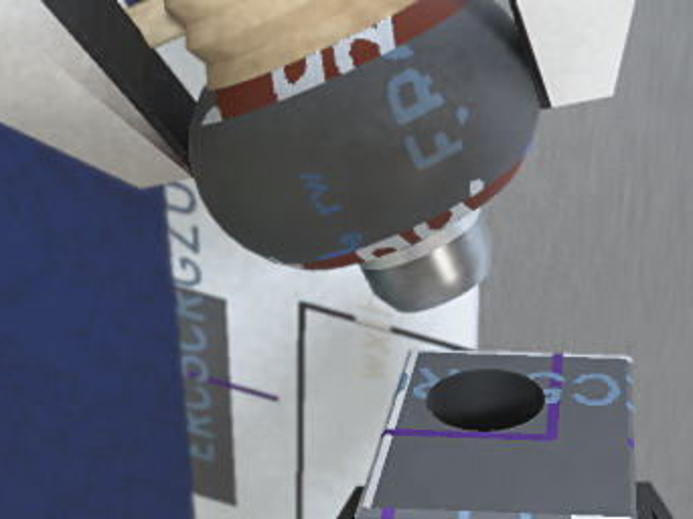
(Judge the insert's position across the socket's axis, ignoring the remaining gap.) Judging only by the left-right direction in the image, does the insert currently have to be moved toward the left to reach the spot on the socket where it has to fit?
No
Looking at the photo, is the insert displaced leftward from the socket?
Yes
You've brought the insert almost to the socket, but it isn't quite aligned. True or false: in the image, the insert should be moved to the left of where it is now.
False
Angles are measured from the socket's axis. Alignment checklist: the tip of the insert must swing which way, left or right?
left
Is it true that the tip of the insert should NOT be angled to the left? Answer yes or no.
no
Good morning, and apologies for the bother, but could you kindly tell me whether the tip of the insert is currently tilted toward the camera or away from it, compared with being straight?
Toward
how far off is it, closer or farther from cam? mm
closer, 6 mm
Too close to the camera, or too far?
Too close.
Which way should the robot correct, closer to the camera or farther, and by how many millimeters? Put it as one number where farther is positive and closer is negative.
+6 mm
